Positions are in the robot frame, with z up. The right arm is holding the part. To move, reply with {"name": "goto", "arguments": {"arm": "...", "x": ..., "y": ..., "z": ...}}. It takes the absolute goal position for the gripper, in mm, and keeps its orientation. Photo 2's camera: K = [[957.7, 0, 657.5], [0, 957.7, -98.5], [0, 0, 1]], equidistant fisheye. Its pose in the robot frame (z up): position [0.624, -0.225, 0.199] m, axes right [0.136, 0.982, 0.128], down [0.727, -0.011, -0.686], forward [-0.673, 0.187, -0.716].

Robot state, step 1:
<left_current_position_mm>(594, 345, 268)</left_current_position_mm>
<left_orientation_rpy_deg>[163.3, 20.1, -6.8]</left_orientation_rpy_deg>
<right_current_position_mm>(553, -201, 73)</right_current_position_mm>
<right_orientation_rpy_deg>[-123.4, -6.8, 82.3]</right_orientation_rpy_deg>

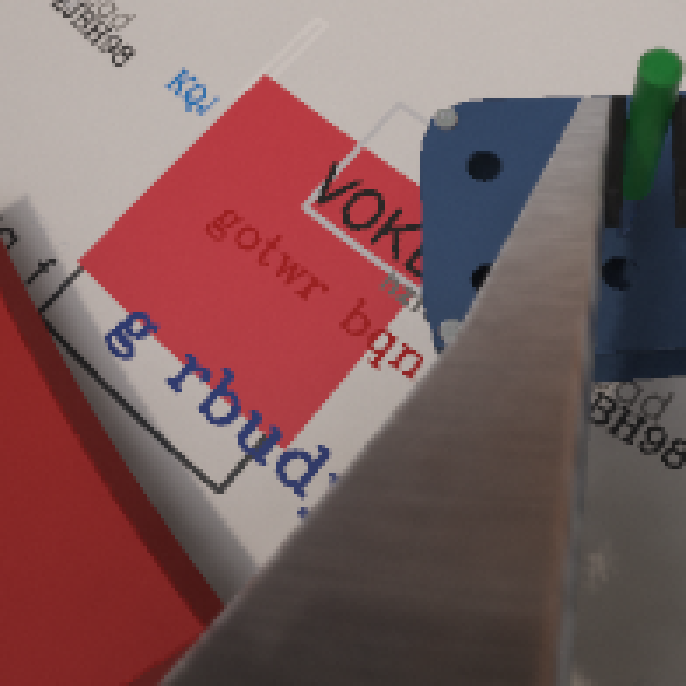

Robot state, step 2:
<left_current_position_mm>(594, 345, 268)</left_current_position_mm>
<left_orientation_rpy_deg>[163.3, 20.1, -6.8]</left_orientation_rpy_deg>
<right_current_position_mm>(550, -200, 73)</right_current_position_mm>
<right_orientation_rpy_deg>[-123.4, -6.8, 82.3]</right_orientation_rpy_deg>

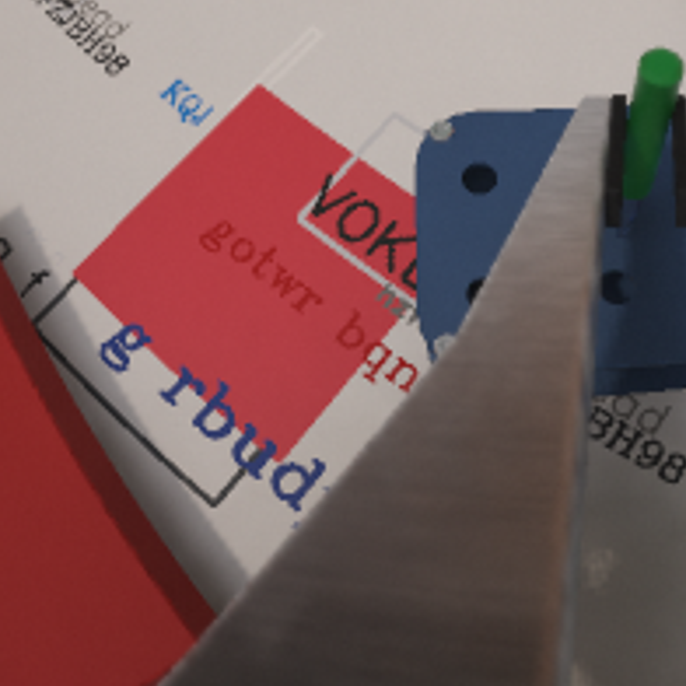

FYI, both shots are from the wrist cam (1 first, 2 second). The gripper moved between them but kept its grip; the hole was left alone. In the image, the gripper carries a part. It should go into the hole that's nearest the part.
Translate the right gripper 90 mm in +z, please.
{"name": "goto", "arguments": {"arm": "right", "x": 550, "y": -200, "z": 163}}
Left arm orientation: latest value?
[163.3, 20.1, -6.8]
